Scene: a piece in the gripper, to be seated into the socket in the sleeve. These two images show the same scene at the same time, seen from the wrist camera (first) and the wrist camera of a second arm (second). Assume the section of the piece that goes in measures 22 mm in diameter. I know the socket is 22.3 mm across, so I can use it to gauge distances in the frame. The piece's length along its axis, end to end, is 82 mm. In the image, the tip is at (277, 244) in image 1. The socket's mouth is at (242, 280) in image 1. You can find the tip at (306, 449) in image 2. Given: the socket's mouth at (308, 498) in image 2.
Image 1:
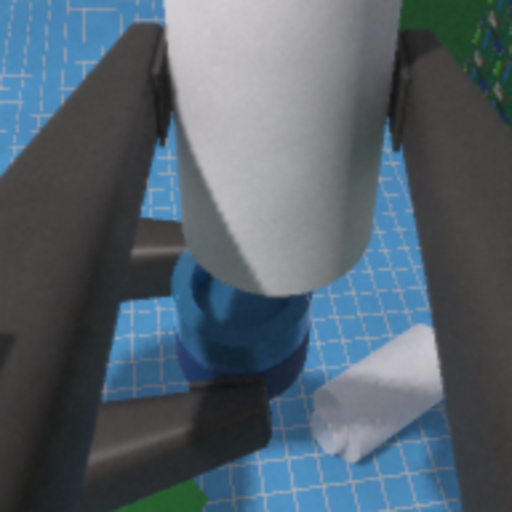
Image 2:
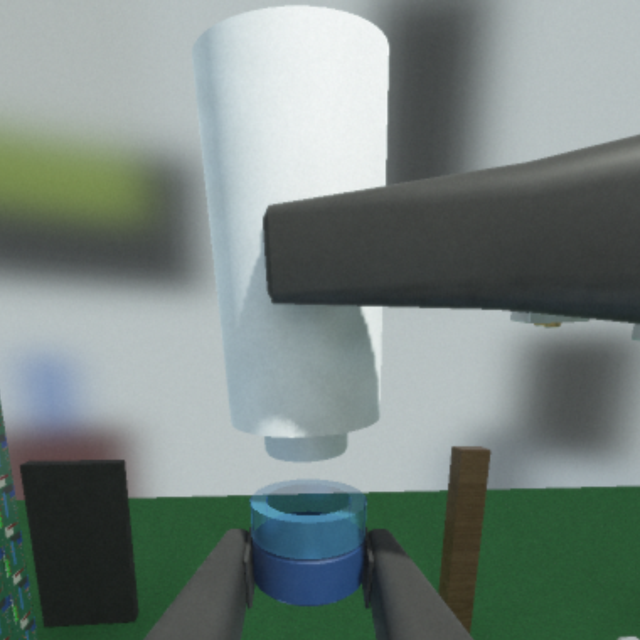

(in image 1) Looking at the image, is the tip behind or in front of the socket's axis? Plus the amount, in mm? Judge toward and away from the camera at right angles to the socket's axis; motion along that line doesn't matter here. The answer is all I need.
Behind, 0.9 mm

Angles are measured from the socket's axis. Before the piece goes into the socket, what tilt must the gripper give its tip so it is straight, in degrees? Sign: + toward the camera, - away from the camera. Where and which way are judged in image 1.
-2.2°

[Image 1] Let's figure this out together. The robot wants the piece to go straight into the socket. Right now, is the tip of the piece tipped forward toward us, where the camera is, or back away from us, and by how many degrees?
Forward toward us, 2.2 degrees.

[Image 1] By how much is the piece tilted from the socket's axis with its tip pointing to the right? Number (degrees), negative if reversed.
0.7

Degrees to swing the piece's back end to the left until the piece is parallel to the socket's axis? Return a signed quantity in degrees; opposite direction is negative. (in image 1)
-0.7

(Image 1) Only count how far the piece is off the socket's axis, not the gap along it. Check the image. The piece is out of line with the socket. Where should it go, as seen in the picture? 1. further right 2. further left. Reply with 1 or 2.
2

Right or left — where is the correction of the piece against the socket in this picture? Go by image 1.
Left
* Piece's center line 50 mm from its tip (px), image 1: (281, 48)
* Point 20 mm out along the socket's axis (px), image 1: (243, 218)
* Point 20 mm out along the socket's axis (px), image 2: (308, 423)
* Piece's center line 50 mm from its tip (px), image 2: (297, 237)
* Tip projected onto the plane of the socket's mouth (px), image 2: (306, 488)
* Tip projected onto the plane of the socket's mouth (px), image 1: (275, 277)
